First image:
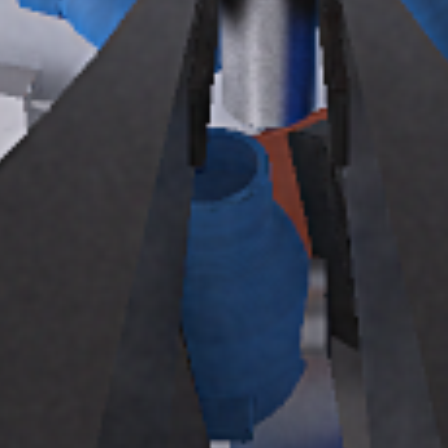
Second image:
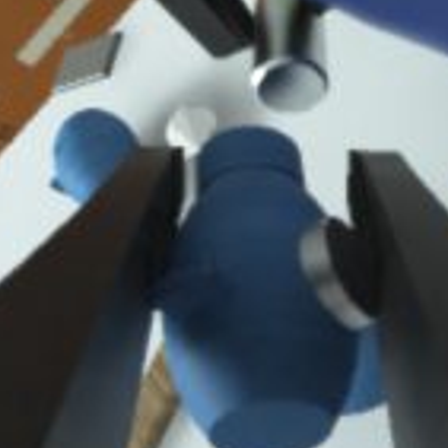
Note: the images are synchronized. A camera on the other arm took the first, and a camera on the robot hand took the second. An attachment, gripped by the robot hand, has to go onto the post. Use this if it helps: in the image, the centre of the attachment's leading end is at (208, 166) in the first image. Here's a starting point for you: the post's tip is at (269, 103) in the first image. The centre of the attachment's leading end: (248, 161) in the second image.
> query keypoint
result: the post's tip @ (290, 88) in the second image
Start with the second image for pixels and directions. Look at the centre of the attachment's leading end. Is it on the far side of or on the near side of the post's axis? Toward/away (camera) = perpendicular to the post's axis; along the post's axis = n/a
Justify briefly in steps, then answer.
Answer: The second image: leading end at (248, 161), post at (290, 88)
The first image: leading end at (208, 166), post at (269, 103)
Let g be the gap along the axis, d the offset away from the second image's camera, and s the offset to the right in the second image
s ≈ -6.7 mm
In the second image it looks 11.4 mm out along the axis: 0.68 g + 0.73 d + 0.03 s = 11.4
In the first image it looks 8.4 mm out along the axis: 0.82 g - 0.49 d - 0.3 s = 8.4
Solving: g = 11.1 mm, d = 5.5 mm
Answer: far side
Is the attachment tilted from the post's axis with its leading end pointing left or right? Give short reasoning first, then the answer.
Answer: Leading end at (248, 161)
30 mm back along its center line: (262, 333)
If it were straight, that would be at (241, 333)
The difference has a component of 21.2 px right
At about 7.64 px/mm, that's 21.2 / 7.64 = 2.8 mm
Its tail end leans asin(2.8 / 30) = 5° that way, so its leading end points left
Answer: left
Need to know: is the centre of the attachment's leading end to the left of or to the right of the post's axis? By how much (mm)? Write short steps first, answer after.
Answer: Leading end at (248, 161), post at (290, 88)
Gap along the axis ≈ 11.2 mm
Pushed straight on, it lands at (250, 112)
Its miss has a component of 40.0 px left
Scale that way ≈ 6.0 px/mm
Offset = 40.0 / 6.0 = 6.7 mm
Answer: 6.7 mm left
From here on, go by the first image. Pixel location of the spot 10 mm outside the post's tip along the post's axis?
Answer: (270, 165)
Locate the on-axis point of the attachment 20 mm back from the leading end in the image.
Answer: (223, 273)
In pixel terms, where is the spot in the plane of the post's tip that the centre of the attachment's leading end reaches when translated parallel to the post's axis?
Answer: (206, 99)
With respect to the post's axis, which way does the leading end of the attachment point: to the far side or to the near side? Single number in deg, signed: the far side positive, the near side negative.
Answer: -3
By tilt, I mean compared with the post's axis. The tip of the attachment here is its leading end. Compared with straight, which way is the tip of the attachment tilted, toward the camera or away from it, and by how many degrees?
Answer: Toward the camera, 3°
